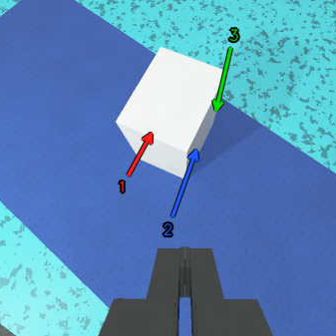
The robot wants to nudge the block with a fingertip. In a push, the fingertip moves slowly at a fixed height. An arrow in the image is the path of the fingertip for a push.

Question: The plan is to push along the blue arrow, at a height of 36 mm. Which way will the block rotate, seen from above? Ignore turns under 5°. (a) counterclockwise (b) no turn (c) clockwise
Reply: a
